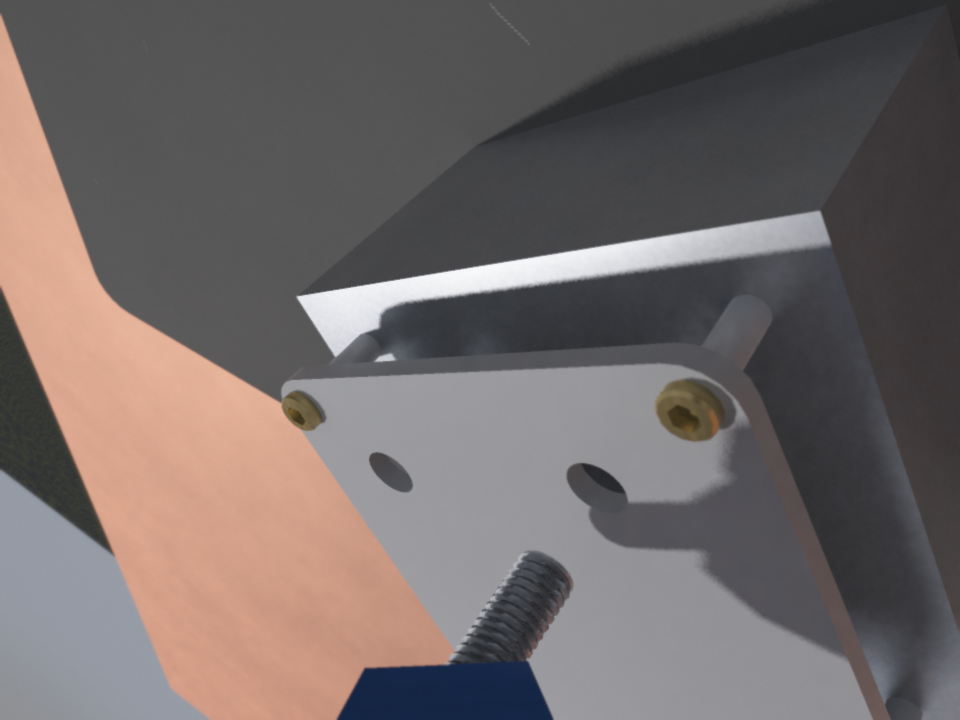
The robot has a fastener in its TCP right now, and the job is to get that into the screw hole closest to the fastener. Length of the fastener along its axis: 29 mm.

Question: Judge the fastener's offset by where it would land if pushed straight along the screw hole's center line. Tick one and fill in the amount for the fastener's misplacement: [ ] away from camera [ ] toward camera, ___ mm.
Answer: Away from camera, 10 mm
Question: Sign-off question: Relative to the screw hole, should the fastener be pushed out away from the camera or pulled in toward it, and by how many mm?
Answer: In toward the camera, 10 mm
